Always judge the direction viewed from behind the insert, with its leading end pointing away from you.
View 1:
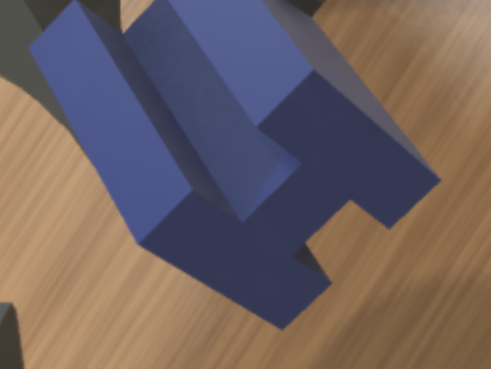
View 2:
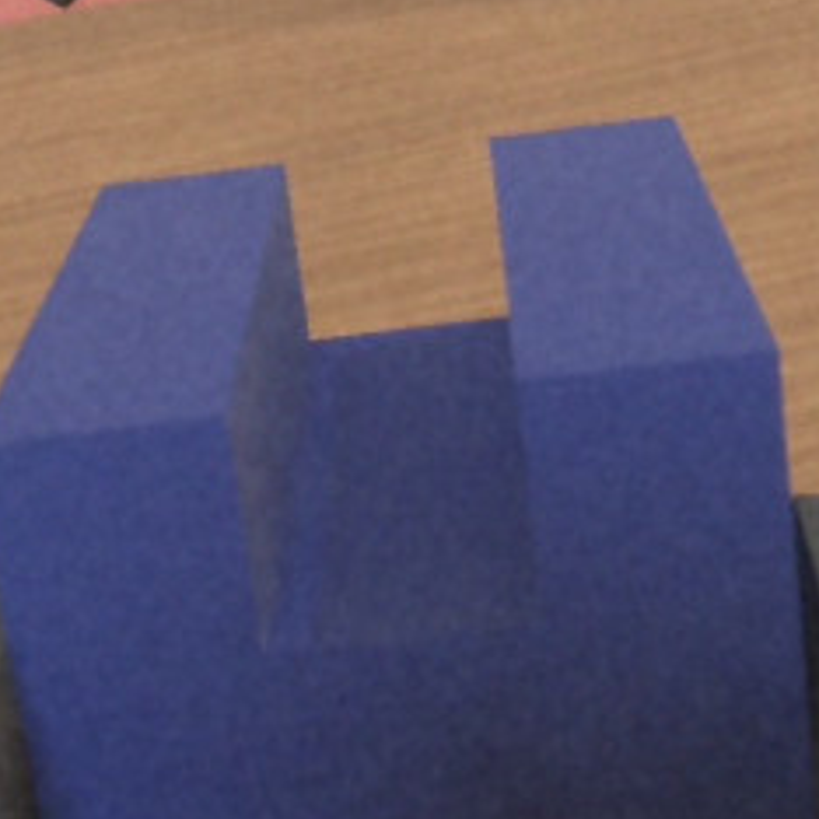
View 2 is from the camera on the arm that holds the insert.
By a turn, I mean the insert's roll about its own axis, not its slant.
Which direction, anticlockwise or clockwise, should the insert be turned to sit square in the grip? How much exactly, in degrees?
7.1° clockwise
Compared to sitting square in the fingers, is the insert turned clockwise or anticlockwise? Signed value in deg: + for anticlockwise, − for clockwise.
7.1
